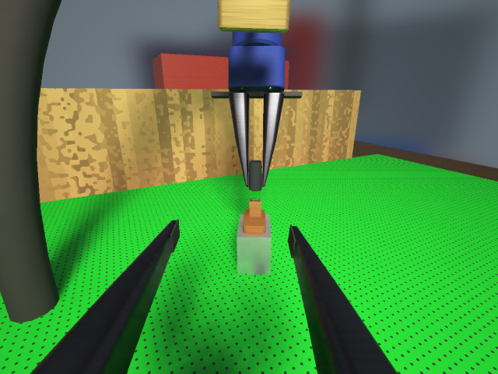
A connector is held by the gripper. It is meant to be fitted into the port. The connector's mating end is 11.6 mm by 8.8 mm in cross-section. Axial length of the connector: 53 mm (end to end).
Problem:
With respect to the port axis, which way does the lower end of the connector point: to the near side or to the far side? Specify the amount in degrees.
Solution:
0°
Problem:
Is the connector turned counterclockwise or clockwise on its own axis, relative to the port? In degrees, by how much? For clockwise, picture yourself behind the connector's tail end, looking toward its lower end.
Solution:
Can't tell exactly from this view: somewhere between 39° clockwise and 14° counterclockwise. I'd look again from closer, or from another side.
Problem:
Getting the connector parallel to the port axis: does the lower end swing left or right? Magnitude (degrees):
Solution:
0°
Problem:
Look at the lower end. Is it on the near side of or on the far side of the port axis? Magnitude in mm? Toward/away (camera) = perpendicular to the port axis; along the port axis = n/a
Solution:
Hard to tell from this view: somewhere between 8.0 mm to the near side and 6.0 mm to the far side. I'd look again from closer, or from another side.
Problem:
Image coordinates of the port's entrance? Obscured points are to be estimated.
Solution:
(255, 200)
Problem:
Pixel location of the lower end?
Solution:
(255, 199)
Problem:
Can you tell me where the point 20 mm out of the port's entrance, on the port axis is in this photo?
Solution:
(255, 185)
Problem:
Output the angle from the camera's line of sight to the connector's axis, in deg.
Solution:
67
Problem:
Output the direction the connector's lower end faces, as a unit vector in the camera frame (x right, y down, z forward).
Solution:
[0.00, 0.94, 0.34]
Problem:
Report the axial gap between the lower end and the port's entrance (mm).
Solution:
0.2
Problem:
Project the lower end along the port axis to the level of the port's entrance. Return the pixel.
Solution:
(255, 200)
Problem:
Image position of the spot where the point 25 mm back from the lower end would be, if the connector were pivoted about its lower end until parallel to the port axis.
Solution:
(255, 182)
